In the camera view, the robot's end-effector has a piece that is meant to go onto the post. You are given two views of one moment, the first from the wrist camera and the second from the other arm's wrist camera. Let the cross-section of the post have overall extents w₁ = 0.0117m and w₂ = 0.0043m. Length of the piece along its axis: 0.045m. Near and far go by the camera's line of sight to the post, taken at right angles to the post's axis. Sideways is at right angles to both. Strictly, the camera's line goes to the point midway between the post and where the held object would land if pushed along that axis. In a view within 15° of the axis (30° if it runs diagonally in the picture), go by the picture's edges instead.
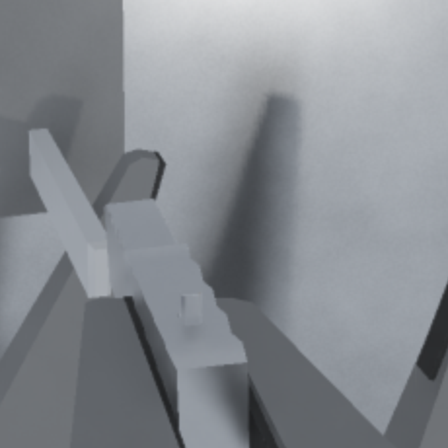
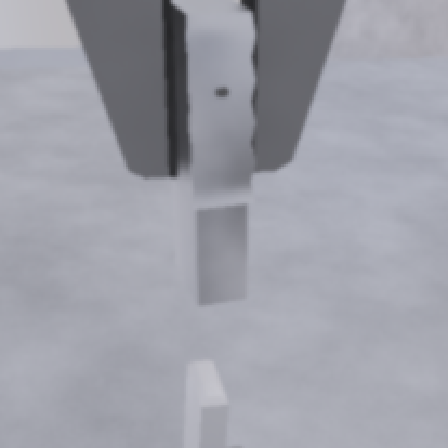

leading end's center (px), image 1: x=131, y=242
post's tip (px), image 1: x=100, y=272
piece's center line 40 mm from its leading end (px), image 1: x=203, y=398
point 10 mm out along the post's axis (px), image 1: x=117, y=303
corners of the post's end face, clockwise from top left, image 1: x=94, y=250, x=106, y=248, x=107, y=294, x=95, y=295
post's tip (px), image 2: x=207, y=377
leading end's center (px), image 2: x=210, y=280
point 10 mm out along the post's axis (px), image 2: x=211, y=322
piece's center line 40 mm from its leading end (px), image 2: x=204, y=34
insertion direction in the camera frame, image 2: [-0.08, 0.90, 0.43]
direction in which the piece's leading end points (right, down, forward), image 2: [-0.01, 0.89, 0.45]
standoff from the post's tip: 10.7 mm
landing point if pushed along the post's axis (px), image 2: x=207, y=336
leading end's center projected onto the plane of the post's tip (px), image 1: x=113, y=211
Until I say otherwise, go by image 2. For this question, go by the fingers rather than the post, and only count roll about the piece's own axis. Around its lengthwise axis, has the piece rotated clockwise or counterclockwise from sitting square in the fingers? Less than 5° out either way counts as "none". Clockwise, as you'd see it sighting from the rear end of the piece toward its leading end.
counterclockwise
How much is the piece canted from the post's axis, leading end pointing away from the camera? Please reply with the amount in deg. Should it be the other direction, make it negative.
1
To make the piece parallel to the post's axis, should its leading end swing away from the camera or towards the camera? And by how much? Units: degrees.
towards, 1°
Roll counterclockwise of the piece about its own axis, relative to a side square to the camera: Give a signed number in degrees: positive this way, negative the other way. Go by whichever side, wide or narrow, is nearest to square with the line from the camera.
14
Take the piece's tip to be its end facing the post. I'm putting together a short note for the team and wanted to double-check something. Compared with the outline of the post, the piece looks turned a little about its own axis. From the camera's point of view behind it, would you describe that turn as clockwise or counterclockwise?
Counterclockwise
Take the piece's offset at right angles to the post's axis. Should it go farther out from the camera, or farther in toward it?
Farther in toward the camera, 12.4 mm.
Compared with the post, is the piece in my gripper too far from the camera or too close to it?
It's too far from the camera.
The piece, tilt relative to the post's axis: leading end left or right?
right
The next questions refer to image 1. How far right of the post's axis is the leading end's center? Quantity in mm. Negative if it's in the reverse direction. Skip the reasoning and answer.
7.3
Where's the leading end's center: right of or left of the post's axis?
right
